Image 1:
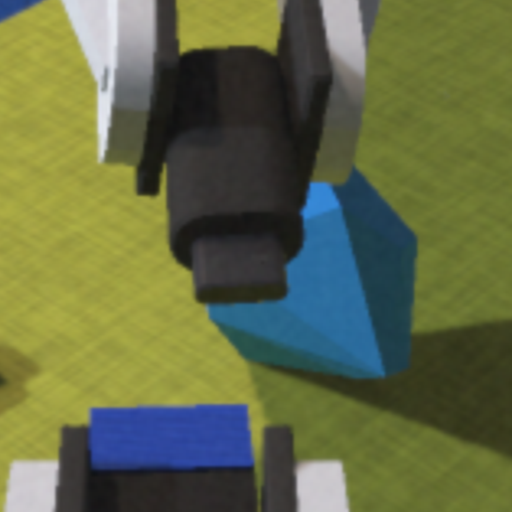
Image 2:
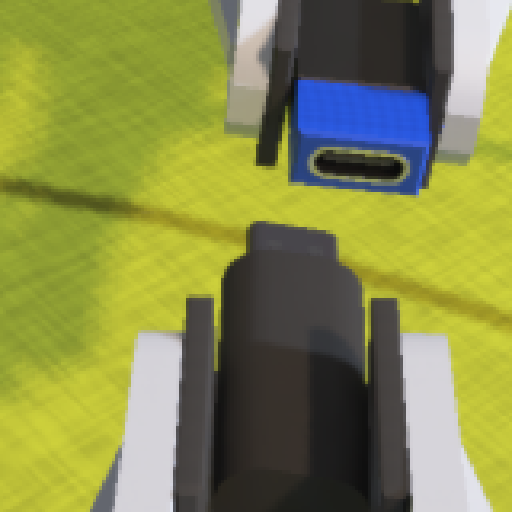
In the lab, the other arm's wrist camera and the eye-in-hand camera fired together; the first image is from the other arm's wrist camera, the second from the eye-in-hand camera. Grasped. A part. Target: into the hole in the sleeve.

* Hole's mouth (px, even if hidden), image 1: x=168, y=436
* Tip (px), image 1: x=241, y=294
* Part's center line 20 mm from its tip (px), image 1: x=229, y=157
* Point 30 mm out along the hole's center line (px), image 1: x=155, y=231
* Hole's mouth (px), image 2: x=359, y=165
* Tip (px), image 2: x=292, y=235
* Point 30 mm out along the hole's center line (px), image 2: x=369, y=397
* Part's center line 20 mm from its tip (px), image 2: x=291, y=387
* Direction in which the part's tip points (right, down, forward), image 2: [0.03, -0.50, 0.86]
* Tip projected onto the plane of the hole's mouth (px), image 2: x=292, y=130
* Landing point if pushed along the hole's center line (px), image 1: x=254, y=400
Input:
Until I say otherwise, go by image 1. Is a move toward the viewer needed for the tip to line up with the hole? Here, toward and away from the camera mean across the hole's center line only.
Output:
No
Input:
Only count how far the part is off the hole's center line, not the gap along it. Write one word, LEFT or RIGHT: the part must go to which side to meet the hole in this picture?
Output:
LEFT
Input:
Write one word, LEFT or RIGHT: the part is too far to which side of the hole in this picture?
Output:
RIGHT
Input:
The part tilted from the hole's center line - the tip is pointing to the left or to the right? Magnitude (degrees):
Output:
1° left
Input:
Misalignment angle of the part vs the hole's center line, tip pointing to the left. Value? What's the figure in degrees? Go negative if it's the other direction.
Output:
1
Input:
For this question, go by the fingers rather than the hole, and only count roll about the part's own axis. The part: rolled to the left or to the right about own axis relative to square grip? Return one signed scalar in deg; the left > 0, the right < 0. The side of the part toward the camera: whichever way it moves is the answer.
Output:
11
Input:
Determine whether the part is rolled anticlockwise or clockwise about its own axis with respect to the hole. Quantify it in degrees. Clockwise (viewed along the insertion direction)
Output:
3° clockwise
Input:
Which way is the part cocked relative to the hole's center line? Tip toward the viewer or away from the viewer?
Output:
Away
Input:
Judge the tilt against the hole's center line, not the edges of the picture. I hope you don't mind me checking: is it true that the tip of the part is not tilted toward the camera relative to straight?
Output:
Yes
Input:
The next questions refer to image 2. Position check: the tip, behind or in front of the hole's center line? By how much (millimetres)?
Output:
4.5 mm in front
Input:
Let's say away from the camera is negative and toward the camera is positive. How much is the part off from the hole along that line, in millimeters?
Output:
+4.5 mm
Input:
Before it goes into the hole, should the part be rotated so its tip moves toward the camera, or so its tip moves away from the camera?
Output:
It should be rotated so its tip moves toward the camera.
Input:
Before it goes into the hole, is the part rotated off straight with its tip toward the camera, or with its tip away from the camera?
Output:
It's rotated with its tip away from the camera.
